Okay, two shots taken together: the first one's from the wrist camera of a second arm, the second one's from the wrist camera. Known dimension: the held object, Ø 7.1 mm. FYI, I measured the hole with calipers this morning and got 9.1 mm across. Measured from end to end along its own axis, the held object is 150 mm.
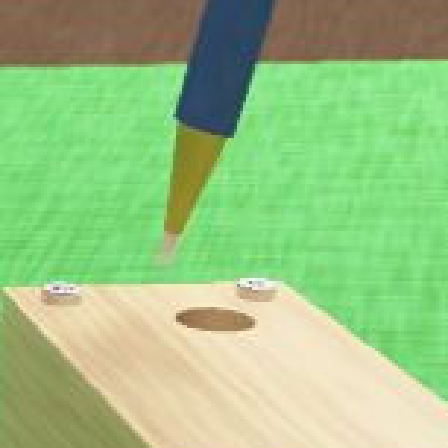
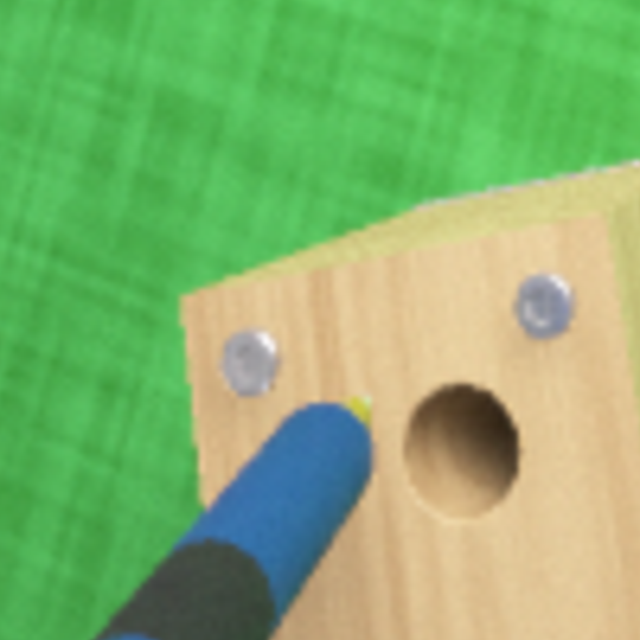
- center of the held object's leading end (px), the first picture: (162, 266)
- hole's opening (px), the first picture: (214, 319)
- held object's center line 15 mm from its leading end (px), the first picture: (201, 133)
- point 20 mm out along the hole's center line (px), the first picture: (230, 135)
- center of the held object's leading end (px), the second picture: (366, 399)
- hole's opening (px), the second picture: (460, 452)
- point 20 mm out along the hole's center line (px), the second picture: (351, 528)
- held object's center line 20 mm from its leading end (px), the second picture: (307, 478)
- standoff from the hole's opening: 4.6 mm
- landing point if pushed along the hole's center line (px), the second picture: (390, 386)
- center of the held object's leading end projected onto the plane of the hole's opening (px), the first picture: (159, 307)

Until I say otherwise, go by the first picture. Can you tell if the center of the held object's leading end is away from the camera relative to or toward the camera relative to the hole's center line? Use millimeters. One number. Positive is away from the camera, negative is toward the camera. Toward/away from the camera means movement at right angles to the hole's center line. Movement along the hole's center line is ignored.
3.2

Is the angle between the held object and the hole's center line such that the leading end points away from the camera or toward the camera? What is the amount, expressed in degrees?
1 degree toward

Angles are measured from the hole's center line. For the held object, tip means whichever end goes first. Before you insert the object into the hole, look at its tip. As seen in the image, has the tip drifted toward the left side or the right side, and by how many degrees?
The left side, 12 degrees

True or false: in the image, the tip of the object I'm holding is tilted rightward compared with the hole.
False

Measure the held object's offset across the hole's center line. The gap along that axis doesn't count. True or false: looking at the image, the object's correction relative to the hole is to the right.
True

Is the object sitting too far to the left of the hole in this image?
Yes

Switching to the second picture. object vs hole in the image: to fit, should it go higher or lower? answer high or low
low

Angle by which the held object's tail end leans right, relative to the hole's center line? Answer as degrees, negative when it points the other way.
12

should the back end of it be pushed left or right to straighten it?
left

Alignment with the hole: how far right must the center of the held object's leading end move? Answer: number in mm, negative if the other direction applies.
5.7
